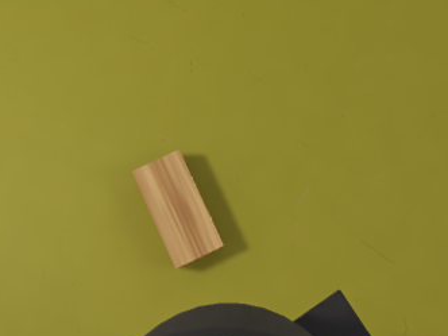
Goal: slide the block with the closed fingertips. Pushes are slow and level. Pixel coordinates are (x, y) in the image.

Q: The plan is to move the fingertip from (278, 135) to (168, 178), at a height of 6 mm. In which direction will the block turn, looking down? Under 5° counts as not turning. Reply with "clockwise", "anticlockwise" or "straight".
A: anticlockwise
